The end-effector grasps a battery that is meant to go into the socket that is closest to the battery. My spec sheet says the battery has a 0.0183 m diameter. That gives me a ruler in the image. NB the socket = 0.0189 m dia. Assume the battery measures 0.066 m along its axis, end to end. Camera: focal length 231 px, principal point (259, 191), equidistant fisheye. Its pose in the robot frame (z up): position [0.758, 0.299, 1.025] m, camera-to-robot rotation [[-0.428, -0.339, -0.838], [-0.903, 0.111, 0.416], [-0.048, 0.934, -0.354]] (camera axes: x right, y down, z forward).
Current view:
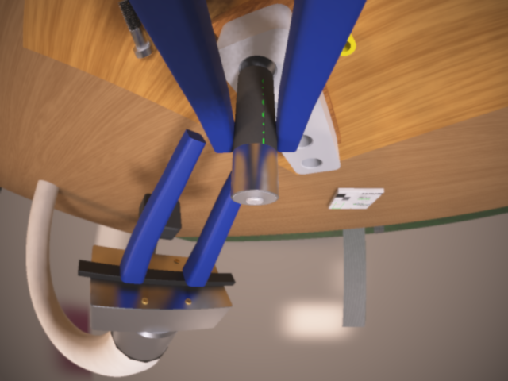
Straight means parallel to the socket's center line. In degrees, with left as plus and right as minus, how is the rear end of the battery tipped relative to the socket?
-3°
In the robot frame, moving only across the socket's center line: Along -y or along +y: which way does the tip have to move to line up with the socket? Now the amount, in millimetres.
1 mm -y
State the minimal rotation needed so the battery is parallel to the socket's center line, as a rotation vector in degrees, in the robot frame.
[-2, 2, 0]
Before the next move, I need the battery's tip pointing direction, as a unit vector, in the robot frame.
[0.04, 0.04, -1.00]
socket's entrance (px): (257, 70)
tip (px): (255, 78)
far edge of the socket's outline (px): (256, 82)
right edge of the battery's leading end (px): (273, 79)
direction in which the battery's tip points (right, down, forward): [0.00, -0.94, 0.34]
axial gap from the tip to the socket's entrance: 7 mm
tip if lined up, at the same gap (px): (257, 78)
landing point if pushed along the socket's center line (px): (256, 70)
